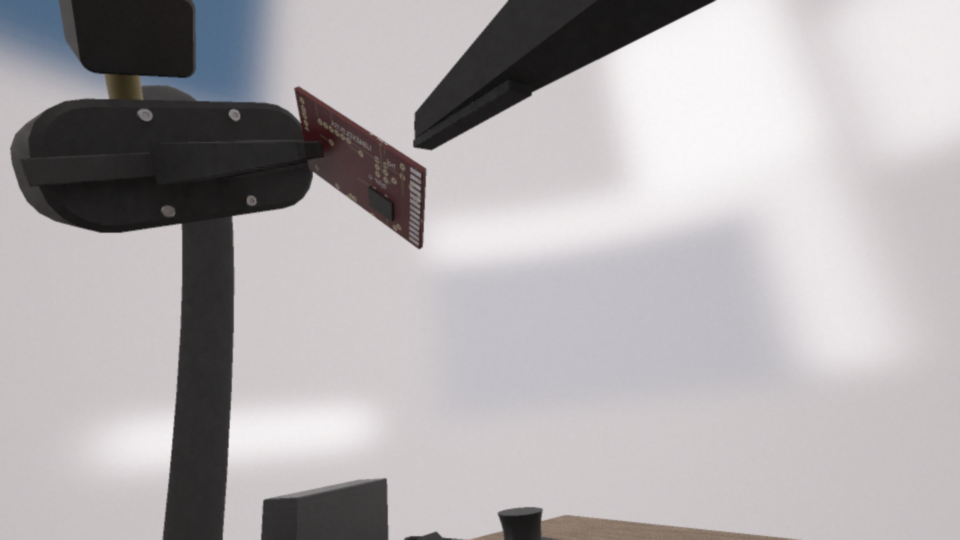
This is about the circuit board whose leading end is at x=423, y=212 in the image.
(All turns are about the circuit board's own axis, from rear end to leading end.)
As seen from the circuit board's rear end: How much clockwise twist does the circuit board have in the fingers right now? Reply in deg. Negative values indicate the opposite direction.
18
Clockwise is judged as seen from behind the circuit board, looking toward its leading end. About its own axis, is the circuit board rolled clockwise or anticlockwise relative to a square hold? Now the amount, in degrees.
clockwise, 18°
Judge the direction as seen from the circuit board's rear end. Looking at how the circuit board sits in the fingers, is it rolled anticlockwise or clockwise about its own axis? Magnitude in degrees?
clockwise, 18°
